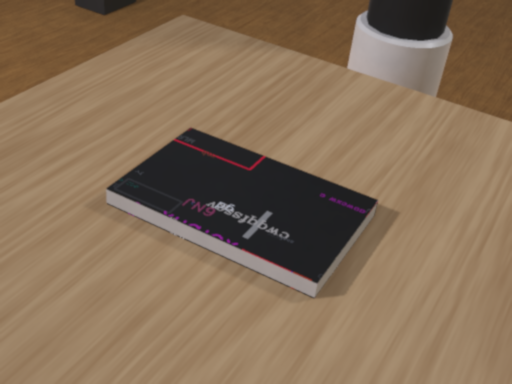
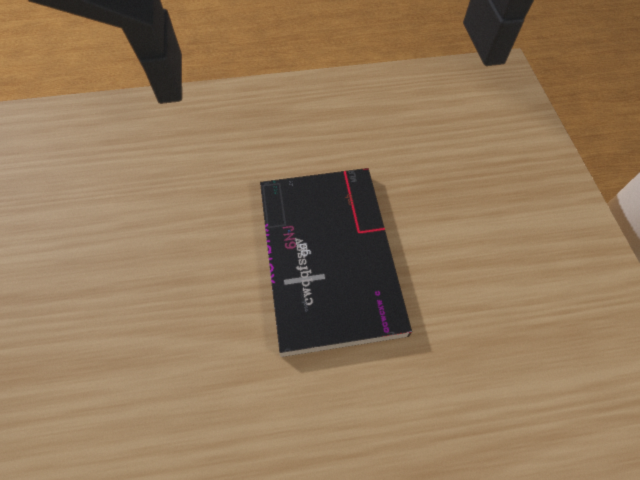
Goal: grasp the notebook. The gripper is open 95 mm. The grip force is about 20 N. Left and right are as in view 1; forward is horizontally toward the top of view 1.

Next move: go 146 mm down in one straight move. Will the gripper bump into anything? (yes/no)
no
